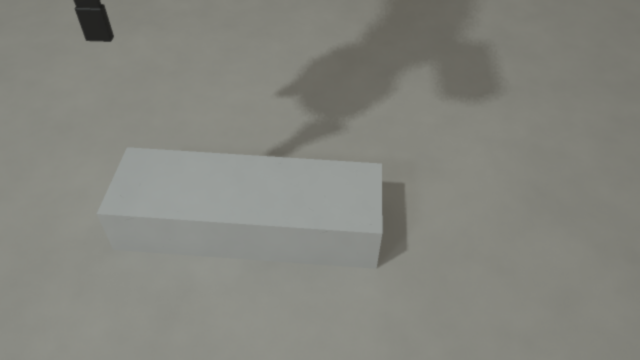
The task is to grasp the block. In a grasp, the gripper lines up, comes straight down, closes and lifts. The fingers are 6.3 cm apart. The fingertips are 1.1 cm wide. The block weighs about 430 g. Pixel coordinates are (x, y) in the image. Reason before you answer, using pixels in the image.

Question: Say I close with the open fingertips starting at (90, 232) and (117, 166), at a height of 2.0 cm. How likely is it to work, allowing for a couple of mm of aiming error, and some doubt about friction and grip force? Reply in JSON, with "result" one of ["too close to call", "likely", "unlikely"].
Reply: Way in: clear.
Between the pads: nothing. They close 0.5 cm to the side of it.
Answer: {"result": "unlikely"}
